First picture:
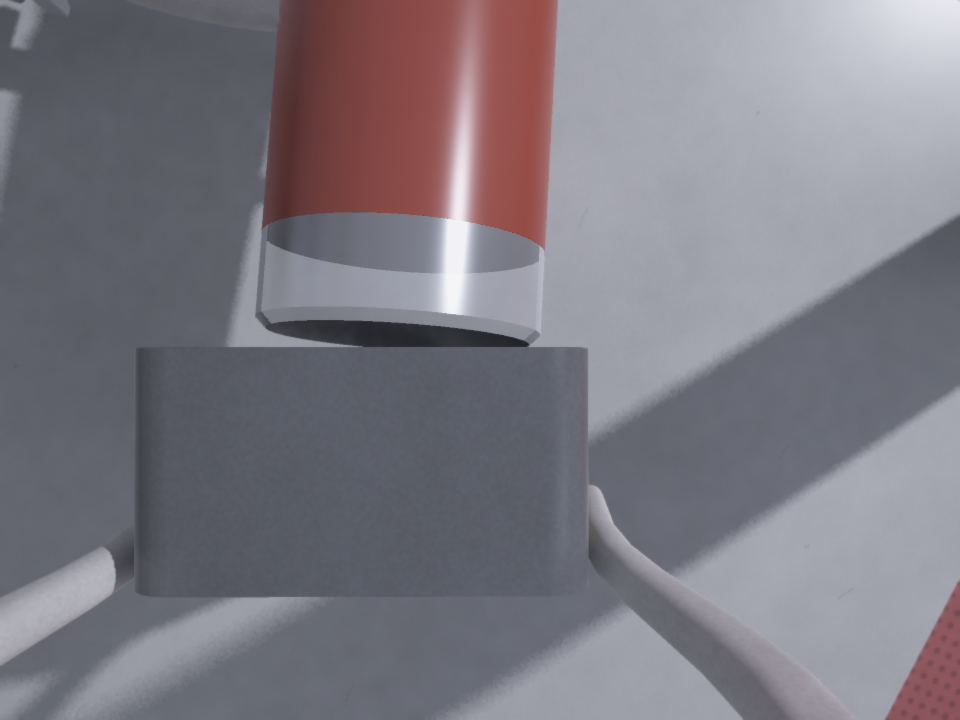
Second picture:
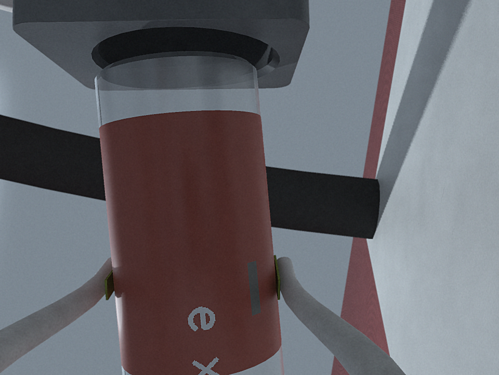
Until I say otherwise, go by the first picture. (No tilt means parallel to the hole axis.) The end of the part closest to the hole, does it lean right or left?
It leans left.
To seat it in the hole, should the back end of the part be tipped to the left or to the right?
left
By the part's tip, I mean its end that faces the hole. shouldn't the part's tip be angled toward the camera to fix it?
no
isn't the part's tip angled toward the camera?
yes
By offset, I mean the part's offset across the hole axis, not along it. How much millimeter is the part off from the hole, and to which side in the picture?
2.2 mm to the right
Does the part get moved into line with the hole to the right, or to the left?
left
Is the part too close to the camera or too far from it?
Too close
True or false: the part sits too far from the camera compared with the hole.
False
